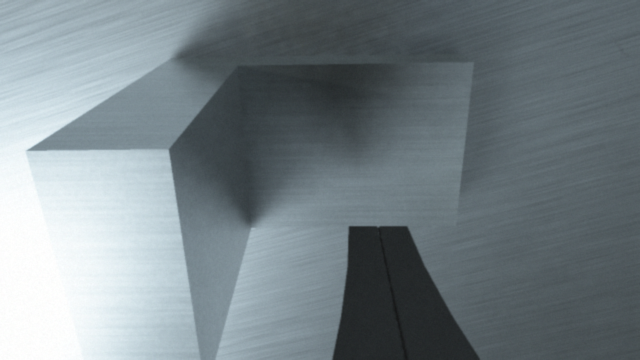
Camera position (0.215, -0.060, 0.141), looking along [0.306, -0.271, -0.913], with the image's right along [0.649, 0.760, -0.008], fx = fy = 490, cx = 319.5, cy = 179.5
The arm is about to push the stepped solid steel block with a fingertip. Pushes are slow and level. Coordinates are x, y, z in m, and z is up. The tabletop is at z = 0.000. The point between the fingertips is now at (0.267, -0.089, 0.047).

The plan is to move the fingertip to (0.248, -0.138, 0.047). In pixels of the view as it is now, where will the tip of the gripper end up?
(161, 308)

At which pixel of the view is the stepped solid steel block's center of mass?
(248, 172)

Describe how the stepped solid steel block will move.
It slides, and turns clockwise by about 30° (seen from above).
